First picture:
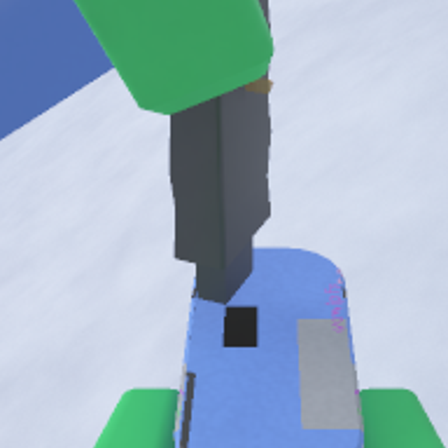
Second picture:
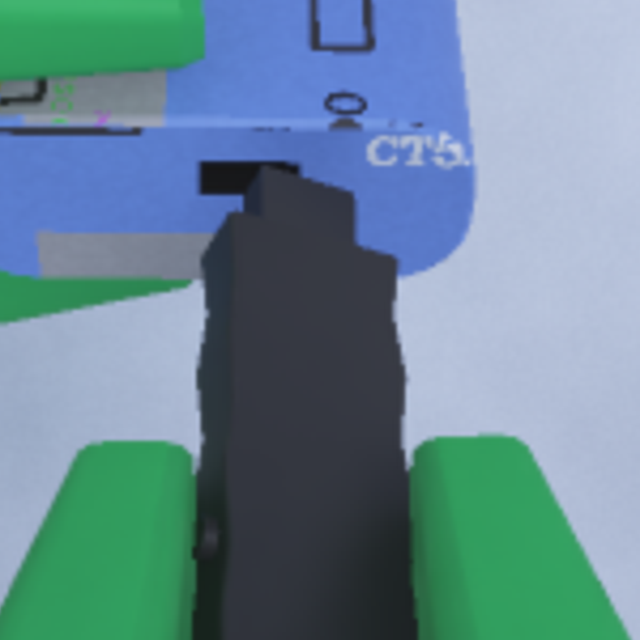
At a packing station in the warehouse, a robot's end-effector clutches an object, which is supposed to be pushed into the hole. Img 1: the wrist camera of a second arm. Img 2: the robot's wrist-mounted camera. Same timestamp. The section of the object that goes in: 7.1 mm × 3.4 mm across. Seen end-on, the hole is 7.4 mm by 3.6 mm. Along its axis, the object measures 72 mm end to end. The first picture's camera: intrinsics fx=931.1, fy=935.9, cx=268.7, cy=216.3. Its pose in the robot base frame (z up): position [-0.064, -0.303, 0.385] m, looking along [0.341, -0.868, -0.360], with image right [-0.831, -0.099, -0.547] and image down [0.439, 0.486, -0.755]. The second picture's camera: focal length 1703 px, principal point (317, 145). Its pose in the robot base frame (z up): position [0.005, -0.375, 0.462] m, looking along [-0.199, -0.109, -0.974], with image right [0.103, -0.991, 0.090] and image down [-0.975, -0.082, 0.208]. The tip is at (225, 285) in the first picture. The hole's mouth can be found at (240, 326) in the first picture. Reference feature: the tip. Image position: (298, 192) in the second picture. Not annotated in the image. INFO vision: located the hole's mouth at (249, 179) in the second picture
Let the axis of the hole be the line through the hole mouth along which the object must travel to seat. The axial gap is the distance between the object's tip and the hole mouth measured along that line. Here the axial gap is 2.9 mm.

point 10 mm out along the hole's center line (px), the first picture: (239, 245)
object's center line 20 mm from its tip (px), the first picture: (221, 113)
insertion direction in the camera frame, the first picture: [0.00, 0.87, 0.49]
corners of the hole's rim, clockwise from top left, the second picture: (198, 161), (301, 162), (299, 196), (199, 195)
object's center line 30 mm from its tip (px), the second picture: (304, 565)
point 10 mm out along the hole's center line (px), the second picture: (248, 284)
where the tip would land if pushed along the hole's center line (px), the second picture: (298, 163)
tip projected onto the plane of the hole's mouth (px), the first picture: (226, 307)
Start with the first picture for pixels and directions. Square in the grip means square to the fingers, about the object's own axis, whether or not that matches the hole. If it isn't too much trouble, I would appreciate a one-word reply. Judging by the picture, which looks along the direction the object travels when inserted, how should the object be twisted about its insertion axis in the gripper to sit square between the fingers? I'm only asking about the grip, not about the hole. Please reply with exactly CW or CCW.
CCW
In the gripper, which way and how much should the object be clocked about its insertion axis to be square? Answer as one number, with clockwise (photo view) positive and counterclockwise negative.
-24.7°
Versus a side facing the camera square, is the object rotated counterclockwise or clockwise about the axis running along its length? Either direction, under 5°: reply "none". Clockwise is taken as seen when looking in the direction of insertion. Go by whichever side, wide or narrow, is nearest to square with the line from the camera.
clockwise
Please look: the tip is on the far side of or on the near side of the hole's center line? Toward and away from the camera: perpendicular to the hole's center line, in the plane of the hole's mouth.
far side
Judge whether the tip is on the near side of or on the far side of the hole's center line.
far side
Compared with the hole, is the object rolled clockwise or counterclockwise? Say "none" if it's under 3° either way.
clockwise
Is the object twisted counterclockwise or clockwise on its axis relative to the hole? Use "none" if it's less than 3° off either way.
clockwise
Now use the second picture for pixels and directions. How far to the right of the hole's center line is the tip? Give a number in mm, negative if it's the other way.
3.5
